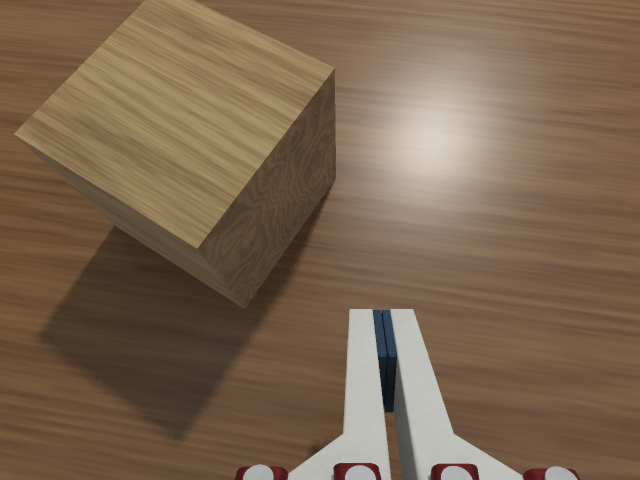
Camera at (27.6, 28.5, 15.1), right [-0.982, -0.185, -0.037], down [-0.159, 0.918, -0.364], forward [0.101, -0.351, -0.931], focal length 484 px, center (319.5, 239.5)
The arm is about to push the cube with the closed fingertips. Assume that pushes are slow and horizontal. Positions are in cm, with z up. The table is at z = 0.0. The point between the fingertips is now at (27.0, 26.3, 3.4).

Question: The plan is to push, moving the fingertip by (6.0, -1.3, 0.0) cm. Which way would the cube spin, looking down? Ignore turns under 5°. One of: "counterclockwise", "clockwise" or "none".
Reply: clockwise

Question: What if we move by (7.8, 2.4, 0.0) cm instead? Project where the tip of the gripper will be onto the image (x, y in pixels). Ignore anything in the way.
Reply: (39, 376)

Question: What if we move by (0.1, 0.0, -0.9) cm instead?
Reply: (374, 342)

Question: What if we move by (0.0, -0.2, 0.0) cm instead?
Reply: (381, 327)

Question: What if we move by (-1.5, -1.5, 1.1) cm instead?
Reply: (457, 276)

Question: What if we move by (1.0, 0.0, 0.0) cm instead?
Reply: (337, 330)

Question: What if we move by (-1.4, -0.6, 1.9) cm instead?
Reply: (457, 305)

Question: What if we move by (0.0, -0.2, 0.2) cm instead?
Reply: (382, 325)
